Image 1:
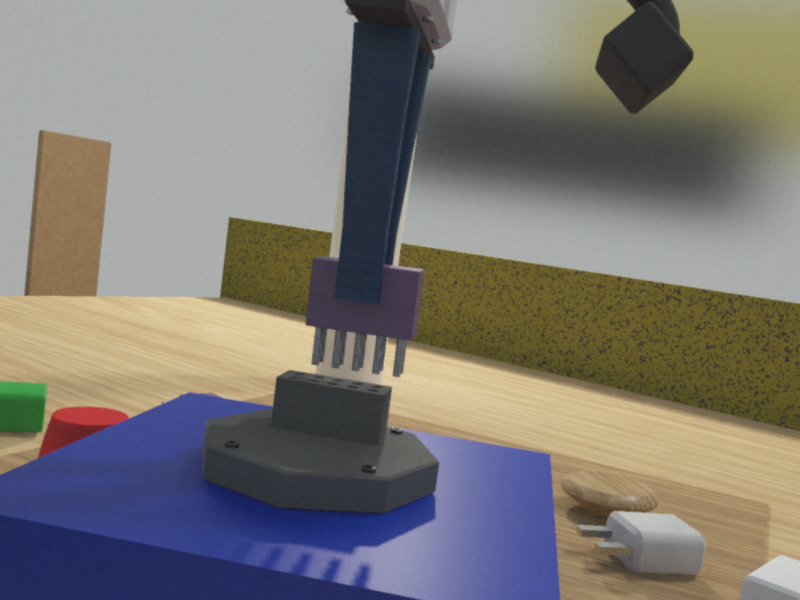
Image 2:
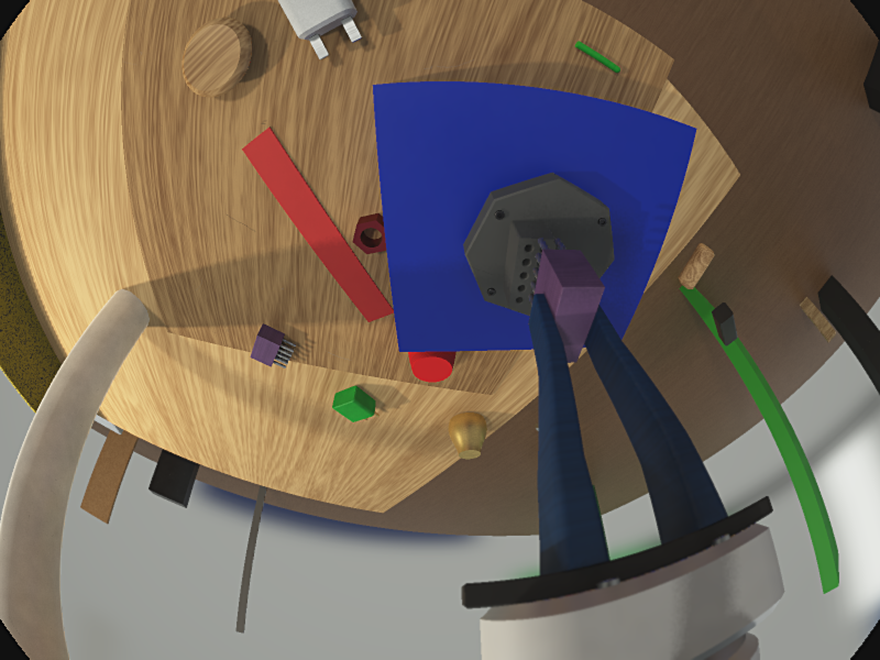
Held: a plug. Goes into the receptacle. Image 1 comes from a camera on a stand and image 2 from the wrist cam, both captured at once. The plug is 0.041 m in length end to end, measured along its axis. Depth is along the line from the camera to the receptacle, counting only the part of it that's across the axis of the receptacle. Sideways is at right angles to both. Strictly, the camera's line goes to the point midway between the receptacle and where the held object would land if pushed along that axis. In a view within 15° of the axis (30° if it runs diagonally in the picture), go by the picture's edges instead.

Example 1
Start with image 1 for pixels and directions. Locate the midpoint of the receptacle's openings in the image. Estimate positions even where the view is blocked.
(335, 381)

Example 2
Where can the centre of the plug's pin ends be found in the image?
(357, 368)

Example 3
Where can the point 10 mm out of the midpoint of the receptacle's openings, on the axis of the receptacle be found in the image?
(338, 357)

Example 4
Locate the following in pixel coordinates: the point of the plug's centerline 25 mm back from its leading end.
(364, 305)

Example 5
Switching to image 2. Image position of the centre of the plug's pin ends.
(543, 269)

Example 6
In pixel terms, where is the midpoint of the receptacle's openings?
(531, 276)

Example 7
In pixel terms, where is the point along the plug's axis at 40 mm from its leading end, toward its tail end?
(570, 327)

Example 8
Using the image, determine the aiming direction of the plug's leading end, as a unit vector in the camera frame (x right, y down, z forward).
[-0.03, -0.70, 0.72]

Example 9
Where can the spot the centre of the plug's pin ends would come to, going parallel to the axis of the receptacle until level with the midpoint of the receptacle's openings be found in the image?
(539, 261)

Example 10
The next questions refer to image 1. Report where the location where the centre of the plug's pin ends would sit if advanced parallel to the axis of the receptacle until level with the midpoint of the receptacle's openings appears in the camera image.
(355, 386)

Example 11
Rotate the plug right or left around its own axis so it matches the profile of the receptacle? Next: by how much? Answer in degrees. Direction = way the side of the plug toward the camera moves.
left, 1°

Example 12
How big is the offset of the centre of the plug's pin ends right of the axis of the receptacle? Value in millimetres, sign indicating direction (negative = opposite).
8

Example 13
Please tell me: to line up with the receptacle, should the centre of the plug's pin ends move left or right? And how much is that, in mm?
left, 8 mm

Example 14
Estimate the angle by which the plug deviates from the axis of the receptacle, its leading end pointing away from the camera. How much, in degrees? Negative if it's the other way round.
1

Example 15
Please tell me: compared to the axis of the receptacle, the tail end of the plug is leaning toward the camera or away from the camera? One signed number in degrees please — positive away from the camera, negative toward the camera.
-1

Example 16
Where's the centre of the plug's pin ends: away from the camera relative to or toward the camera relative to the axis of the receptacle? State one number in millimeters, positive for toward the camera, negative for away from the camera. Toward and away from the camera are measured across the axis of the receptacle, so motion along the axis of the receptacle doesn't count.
5

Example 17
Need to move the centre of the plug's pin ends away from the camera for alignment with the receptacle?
yes
